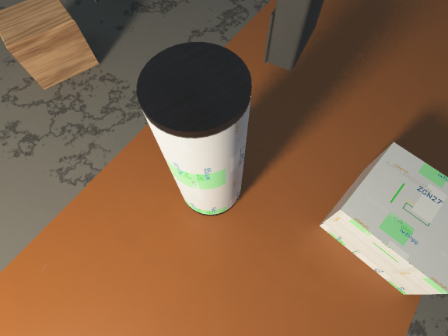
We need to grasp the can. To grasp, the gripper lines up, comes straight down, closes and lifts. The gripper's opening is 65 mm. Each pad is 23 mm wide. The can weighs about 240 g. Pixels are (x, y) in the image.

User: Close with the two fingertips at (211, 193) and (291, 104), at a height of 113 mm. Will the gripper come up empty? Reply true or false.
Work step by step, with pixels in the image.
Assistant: Way in: clear.
The fingers overlap it by 21 mm from their tips.
They meet a corner or a slope.
That's too steep for friction to hold.
Answer: true
